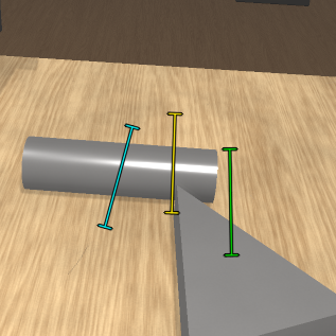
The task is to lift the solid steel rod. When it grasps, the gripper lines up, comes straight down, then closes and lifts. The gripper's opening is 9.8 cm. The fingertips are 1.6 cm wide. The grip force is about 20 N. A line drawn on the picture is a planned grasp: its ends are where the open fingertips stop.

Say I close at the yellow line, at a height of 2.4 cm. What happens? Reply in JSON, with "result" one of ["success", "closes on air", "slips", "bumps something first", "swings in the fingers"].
{"result": "slips"}
